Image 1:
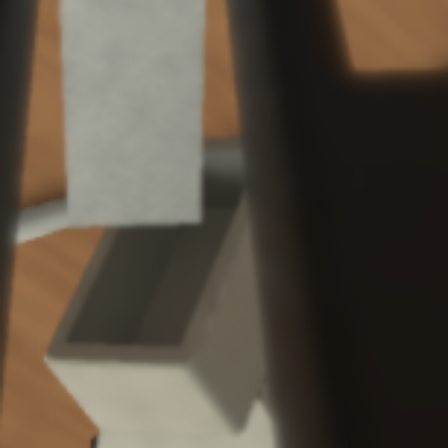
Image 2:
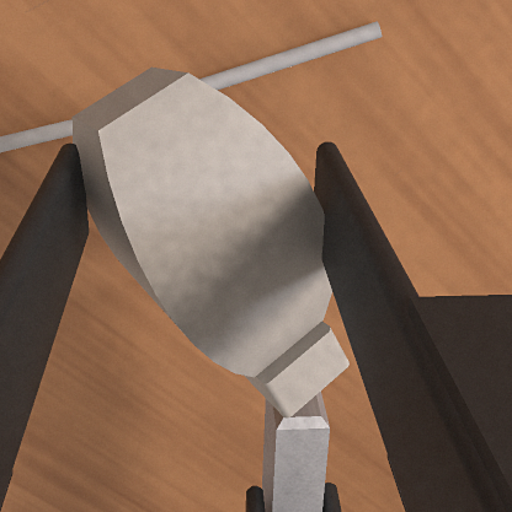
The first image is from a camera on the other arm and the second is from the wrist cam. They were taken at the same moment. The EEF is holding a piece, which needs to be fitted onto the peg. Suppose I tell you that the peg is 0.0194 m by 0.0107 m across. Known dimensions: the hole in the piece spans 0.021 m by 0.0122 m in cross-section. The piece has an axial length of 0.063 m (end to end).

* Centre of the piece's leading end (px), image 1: (166, 242)
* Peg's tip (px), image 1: (134, 154)
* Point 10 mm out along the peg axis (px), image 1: (134, 236)
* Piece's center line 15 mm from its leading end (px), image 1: (238, 345)
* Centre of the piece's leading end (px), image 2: (286, 362)
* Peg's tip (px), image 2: (296, 388)
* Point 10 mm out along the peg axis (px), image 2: (299, 349)
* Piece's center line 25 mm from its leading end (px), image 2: (231, 270)
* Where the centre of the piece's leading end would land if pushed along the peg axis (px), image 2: (284, 395)
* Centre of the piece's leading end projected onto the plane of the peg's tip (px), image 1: (166, 171)
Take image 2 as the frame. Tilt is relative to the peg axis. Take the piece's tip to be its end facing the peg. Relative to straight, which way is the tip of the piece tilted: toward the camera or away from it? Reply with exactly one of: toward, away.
away
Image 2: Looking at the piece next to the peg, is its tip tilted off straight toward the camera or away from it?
Its tip is tilted off away from the camera.
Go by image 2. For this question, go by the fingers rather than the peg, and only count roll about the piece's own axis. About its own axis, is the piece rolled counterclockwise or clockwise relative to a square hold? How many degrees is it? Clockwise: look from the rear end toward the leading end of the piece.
25.9° counterclockwise
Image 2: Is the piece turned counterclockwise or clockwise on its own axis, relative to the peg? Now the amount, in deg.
25.5° counterclockwise
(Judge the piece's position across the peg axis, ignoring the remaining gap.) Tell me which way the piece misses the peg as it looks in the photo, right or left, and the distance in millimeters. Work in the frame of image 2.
Left, 2 millimeters
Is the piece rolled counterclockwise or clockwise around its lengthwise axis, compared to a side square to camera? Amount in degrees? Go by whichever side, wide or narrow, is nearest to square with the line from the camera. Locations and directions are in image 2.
11.8° counterclockwise
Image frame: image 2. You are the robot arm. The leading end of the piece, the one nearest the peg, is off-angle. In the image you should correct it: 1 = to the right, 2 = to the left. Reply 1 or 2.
2
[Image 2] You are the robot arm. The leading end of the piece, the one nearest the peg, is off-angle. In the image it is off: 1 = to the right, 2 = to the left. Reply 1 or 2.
1
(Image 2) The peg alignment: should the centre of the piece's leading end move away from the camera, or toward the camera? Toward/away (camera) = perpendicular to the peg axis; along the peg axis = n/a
Away
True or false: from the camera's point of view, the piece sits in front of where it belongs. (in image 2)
True
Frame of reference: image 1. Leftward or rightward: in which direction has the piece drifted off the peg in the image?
Rightward
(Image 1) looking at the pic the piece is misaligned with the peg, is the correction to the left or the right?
to the left
